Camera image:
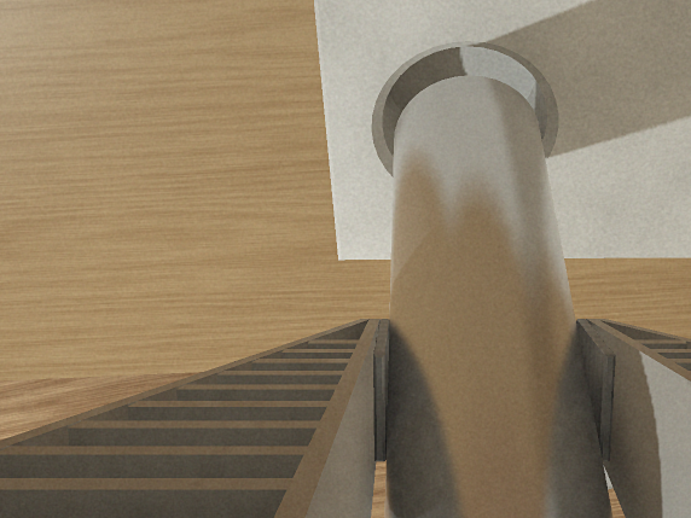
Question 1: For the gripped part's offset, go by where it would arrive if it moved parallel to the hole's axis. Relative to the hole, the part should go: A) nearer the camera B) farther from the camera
B
